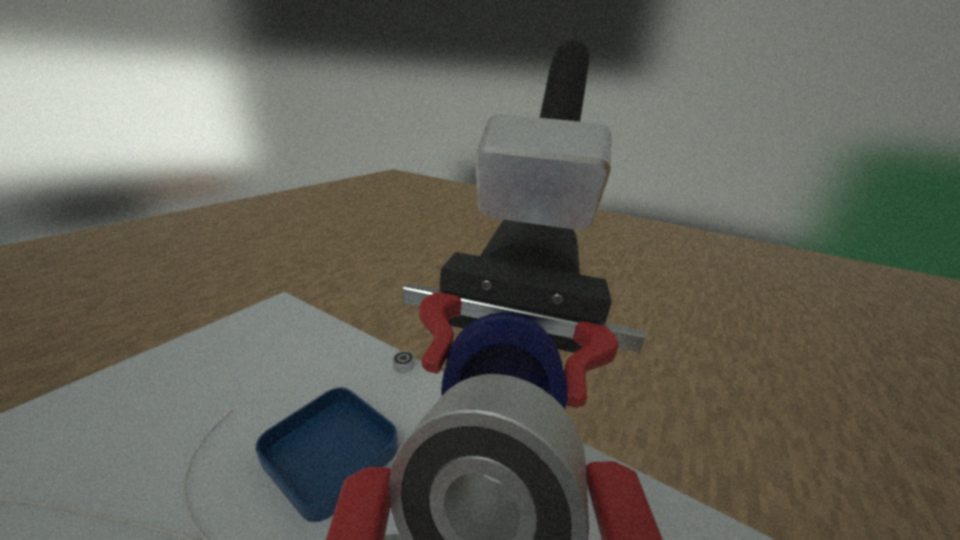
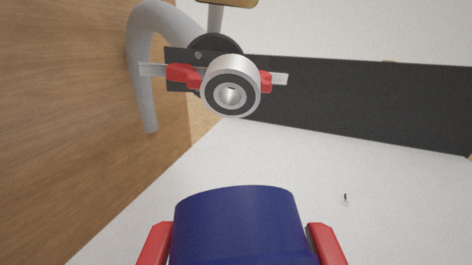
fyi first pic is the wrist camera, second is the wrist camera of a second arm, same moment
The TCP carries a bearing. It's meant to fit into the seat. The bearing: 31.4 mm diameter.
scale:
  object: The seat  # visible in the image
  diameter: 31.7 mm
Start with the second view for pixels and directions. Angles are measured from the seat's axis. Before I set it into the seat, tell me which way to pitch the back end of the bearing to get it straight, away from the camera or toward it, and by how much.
Toward the camera by 3°
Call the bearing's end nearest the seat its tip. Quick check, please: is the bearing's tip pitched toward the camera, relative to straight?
Yes
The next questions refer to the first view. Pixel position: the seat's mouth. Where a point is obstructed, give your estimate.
[503, 391]
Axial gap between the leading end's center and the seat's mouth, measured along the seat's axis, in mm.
52.1 mm
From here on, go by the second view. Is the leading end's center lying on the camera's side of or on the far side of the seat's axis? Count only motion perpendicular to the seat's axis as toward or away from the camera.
camera's side
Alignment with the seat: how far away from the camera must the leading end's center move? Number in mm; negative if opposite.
9.2
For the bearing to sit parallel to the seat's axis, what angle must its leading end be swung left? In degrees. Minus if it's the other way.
-11
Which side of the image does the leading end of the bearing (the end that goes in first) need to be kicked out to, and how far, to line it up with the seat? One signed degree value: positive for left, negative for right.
-11°
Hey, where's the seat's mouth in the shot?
[235, 207]
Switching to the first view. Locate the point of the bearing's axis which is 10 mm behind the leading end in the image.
[488, 489]
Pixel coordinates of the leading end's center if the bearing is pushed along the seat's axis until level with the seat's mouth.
[501, 364]
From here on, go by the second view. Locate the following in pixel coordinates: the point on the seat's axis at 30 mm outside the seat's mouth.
[229, 142]
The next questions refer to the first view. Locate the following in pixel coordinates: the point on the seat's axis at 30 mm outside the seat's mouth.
[503, 439]
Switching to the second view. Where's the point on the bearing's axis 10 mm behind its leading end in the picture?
[232, 85]
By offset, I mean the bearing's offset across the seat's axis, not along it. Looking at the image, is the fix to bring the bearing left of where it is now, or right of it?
The fix is to bring it left.
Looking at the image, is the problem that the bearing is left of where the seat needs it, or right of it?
It's right of it.
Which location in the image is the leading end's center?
[229, 96]
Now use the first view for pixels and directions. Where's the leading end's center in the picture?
[500, 454]
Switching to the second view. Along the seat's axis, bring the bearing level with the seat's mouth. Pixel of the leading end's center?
[241, 198]
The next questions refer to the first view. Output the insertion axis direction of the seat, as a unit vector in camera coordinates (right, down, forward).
[0.07, -0.06, 1.00]
